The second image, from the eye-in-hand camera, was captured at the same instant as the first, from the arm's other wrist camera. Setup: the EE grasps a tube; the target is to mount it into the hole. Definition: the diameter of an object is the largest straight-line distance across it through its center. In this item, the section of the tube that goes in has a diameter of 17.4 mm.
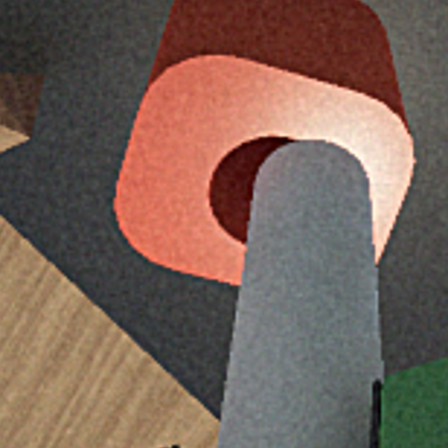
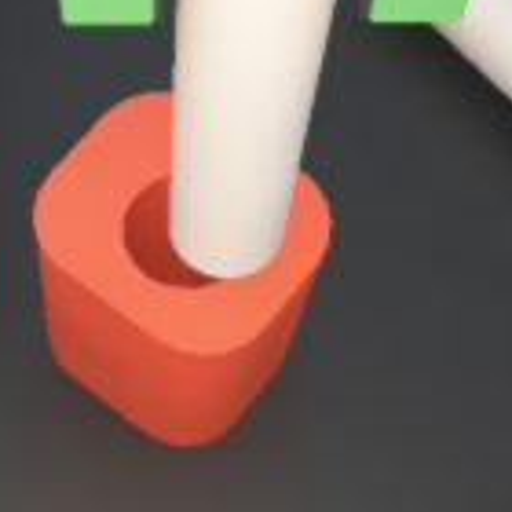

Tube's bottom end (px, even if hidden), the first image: (313,188)
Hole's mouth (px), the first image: (274,194)
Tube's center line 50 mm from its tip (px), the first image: (304,399)
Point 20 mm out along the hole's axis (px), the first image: (271,263)
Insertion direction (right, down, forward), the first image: [-0.11, -0.40, 0.91]
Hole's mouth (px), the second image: (185,231)
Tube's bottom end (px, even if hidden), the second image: (226,228)
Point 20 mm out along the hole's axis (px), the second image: (194,167)
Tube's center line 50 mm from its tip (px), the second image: (251,30)
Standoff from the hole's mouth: 1.6 mm
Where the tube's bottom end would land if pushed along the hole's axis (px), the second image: (225,233)
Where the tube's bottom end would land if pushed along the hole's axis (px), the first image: (312,183)
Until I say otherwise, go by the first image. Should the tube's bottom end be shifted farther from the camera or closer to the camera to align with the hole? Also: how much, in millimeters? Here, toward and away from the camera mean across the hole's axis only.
Farther, 1.8 mm
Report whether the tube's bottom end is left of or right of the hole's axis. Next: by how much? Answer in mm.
Right, 5.8 mm
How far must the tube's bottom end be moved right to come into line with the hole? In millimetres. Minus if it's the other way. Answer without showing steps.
-5.8
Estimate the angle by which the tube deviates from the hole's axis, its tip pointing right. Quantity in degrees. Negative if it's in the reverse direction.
2
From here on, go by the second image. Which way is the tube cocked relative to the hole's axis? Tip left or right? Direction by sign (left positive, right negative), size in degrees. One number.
-2
